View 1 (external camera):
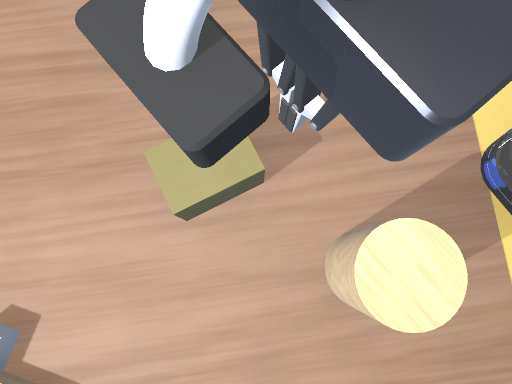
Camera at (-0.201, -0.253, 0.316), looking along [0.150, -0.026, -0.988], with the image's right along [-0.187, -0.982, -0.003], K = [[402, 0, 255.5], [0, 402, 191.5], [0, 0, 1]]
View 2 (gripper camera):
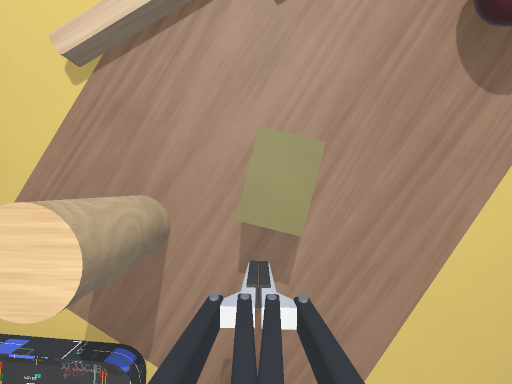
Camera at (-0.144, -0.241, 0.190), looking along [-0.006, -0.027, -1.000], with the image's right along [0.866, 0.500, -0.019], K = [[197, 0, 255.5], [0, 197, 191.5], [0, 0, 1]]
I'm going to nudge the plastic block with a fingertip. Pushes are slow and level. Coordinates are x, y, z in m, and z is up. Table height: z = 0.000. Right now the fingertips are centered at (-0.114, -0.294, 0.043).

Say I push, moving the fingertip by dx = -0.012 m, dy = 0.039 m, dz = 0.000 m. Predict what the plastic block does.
It slides along with almost no turn.

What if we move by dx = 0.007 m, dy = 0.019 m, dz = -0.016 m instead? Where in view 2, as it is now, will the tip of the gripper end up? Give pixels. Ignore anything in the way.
(277, 246)

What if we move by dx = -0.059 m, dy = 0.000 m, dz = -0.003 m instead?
(192, 229)
